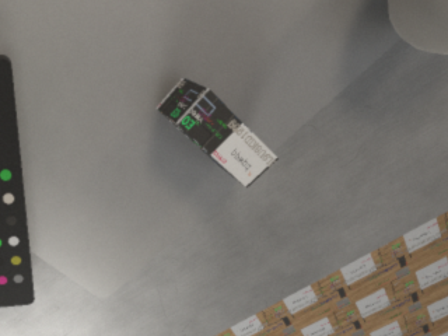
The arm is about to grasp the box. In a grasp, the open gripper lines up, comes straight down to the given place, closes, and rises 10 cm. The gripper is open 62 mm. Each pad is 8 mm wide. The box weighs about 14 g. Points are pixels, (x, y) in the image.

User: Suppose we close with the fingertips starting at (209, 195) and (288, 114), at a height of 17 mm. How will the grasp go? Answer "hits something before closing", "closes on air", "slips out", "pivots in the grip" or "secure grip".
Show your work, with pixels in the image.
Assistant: Way in: clear.
The fingers overlap it by 23 mm from their tips.
Width at the pads: 21 mm
Once gripped, the pads press on it head-on.
Weight: about 14 g
Center of mass: (214, 132), 30 mm horizontally from the middle of where it's gripped
The pads can hold that.
Answer: secure grip
